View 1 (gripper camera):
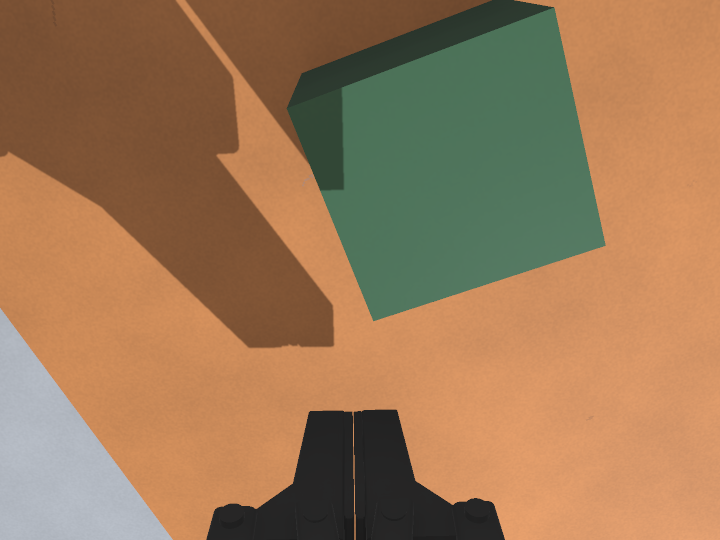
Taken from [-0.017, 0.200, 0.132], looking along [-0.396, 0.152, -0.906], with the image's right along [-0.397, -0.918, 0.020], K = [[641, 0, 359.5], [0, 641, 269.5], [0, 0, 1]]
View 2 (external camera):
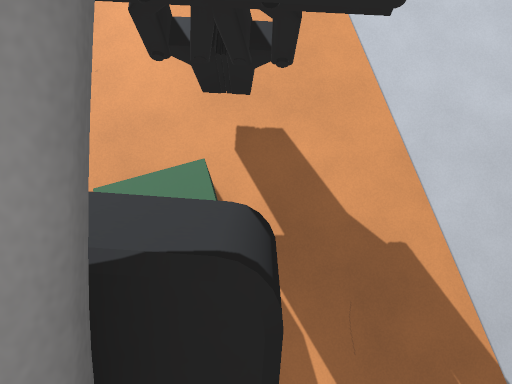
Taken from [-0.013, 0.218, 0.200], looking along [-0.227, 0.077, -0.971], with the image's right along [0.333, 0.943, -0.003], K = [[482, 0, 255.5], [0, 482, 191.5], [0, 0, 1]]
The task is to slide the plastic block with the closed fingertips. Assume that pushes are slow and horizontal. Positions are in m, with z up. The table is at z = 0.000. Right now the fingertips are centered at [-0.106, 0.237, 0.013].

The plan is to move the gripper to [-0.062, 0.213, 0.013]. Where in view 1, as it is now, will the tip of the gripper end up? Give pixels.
[374, 230]

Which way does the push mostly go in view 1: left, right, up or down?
up

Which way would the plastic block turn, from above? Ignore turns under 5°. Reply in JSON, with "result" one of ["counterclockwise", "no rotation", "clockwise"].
{"result": "clockwise"}

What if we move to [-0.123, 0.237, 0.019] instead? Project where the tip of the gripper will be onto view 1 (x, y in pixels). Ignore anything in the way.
[382, 496]
